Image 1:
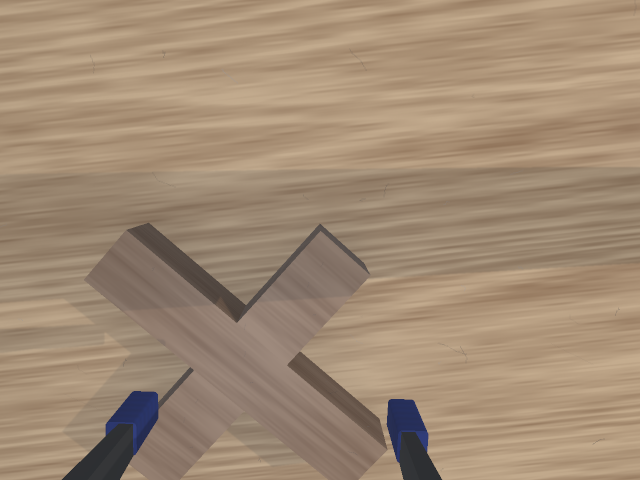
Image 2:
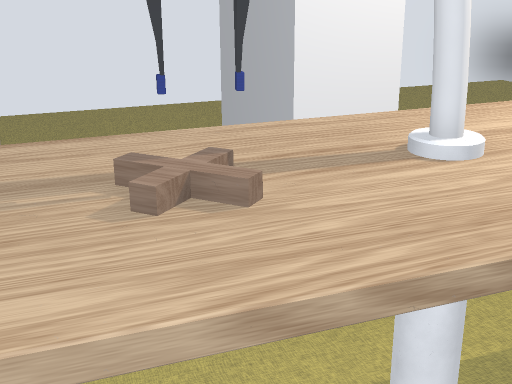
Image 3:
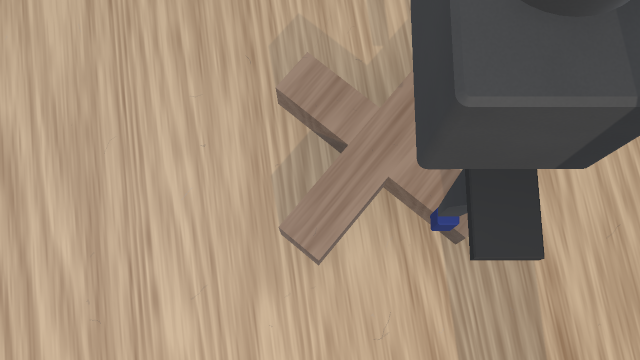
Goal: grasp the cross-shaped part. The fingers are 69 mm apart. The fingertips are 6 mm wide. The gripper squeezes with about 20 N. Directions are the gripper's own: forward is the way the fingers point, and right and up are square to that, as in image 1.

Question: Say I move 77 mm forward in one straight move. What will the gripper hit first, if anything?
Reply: The cross-shaped part

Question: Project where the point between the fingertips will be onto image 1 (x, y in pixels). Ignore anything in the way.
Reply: [287, 325]

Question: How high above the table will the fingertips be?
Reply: 19 mm
